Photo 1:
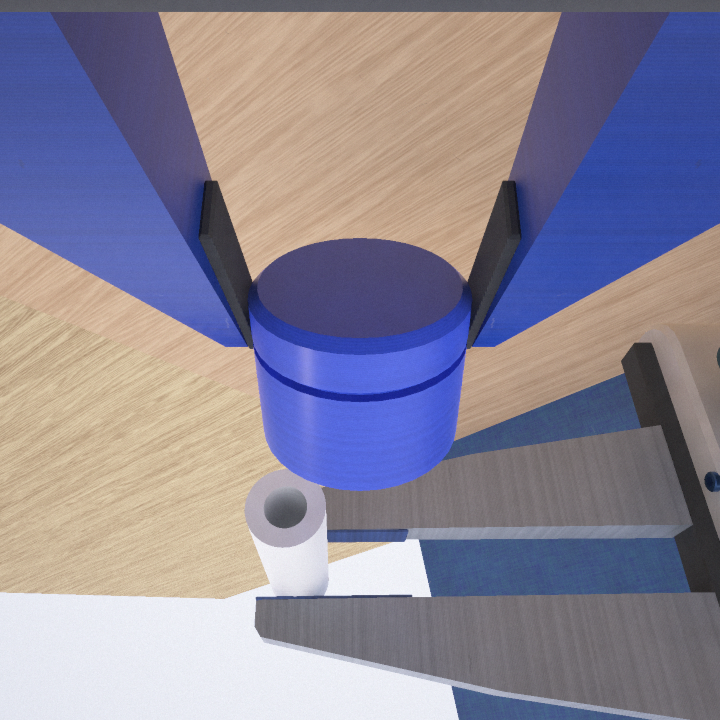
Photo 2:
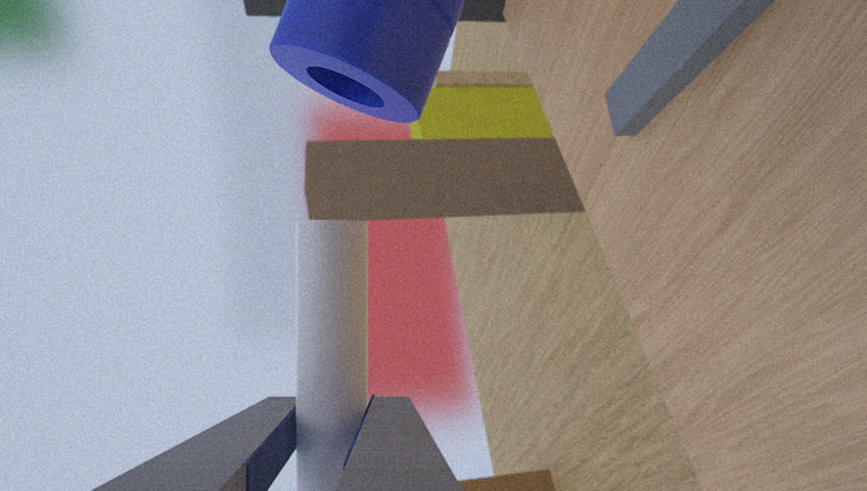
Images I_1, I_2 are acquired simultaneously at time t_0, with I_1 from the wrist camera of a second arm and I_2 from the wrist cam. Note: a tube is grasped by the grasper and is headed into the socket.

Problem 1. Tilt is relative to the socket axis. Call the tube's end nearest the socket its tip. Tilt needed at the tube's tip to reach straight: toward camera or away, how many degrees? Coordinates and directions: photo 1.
Away, 21°
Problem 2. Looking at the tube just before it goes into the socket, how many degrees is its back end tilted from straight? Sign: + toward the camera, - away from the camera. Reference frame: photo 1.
-21°
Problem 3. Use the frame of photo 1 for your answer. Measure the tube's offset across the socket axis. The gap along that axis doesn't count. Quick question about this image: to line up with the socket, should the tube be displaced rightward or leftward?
It should be displaced rightward.
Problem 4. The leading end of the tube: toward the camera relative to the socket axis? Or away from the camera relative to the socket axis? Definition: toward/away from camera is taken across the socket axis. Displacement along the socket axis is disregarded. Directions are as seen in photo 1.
Away
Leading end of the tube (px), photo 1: (285, 506)
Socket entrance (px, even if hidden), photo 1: (359, 419)
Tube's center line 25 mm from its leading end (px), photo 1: (293, 546)
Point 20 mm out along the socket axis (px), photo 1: (359, 507)
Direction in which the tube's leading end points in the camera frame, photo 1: [0.03, -0.54, -0.84]
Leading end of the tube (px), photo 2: (332, 221)
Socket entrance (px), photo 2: (346, 88)
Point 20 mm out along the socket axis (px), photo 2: (306, 189)
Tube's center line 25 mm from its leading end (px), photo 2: (332, 340)
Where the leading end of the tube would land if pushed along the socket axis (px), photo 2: (373, 116)
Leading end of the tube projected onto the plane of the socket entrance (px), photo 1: (274, 405)
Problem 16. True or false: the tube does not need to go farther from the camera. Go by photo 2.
True
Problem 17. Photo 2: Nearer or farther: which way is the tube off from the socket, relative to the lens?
Farther
